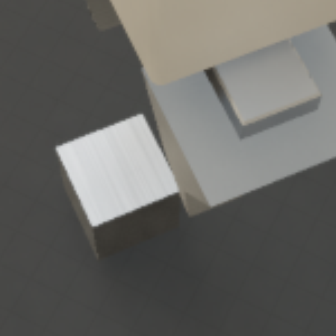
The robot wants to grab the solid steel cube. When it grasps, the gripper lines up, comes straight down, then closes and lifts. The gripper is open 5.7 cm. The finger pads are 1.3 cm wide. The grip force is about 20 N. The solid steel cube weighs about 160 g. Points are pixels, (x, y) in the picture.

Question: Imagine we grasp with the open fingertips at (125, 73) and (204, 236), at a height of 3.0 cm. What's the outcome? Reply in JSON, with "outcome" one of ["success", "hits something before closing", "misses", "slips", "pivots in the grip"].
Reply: {"outcome": "misses"}
